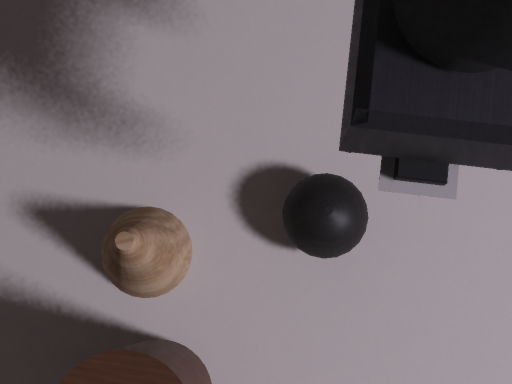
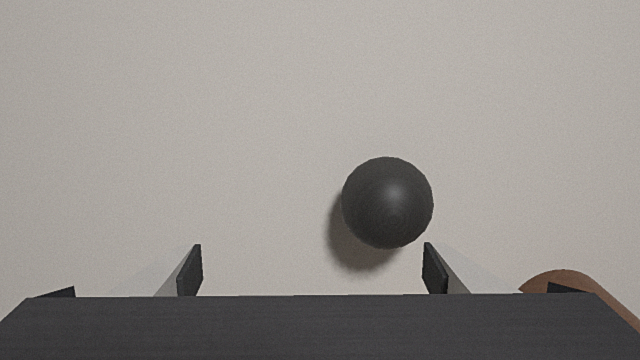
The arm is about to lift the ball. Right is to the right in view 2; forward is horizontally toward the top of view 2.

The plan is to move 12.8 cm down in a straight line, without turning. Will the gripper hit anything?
Yes
